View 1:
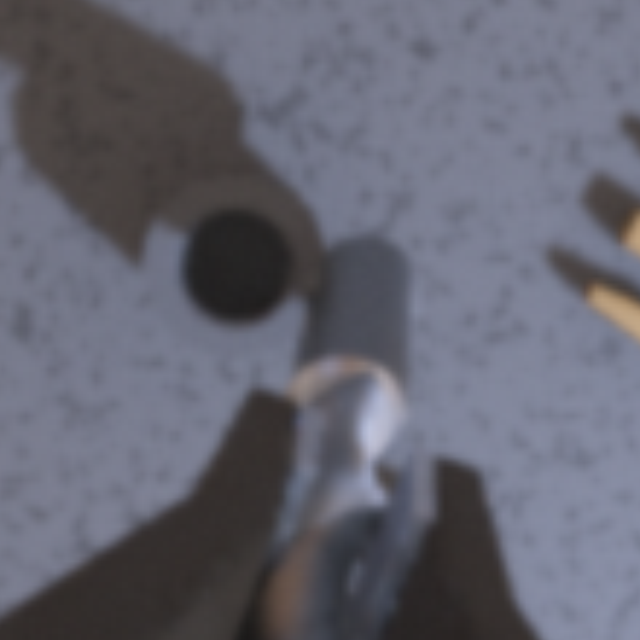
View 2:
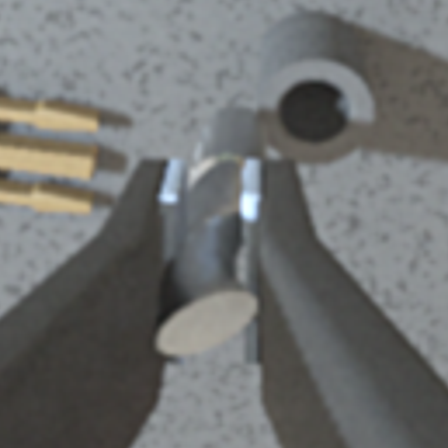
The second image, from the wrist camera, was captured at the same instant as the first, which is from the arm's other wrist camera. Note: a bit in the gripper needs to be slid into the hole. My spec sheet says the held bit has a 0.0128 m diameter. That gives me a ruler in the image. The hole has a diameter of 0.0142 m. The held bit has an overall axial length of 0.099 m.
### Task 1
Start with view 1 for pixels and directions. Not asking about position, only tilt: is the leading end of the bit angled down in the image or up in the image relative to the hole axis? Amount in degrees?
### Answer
14 deg up
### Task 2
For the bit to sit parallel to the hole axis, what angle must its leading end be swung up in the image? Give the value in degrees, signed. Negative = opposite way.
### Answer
-14
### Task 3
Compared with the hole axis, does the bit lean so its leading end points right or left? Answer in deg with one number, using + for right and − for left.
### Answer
6
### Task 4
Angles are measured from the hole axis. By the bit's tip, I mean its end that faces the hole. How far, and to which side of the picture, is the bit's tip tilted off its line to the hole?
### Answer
6° to the right
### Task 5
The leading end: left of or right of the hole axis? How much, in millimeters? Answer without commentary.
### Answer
16.2 mm right
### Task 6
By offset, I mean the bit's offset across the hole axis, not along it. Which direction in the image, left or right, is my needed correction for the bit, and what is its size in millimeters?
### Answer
Left, 16.2 mm
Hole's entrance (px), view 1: (235, 265)
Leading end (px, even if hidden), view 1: (365, 280)
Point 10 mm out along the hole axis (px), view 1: (232, 271)
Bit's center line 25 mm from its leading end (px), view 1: (353, 352)
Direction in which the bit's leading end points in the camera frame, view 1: [0.03, -0.41, 0.91]
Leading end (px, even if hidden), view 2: (235, 135)
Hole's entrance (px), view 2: (315, 114)
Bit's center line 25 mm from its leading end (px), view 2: (230, 166)
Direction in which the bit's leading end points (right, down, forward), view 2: [0.00, -0.26, 0.97]
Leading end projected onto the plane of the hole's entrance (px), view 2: (235, 132)
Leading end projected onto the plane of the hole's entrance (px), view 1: (365, 279)
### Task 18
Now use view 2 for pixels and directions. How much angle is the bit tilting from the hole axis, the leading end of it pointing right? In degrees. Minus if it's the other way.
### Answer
0
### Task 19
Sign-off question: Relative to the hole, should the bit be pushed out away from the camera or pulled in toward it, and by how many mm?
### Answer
In toward the camera, 4.2 mm
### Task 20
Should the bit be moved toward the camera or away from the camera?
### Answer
toward the camera
